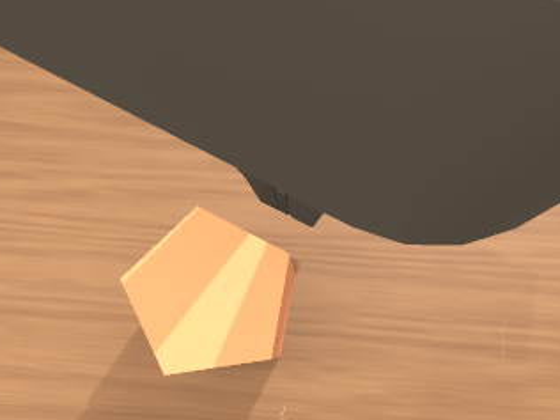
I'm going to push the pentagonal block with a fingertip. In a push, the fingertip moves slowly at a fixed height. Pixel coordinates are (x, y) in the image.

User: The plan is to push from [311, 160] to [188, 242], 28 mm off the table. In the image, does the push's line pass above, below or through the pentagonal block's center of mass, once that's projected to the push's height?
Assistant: Above it

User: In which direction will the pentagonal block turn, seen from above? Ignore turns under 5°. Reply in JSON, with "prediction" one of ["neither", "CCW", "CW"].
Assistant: {"prediction": "CCW"}
